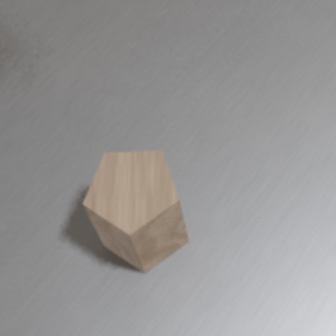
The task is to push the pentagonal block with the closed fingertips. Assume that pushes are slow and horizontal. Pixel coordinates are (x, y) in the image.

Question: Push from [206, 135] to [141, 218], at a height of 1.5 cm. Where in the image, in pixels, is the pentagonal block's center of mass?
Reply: [139, 210]

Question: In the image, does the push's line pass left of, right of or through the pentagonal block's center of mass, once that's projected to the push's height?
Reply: Through it

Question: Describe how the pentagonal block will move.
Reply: It slides along with almost no turn.
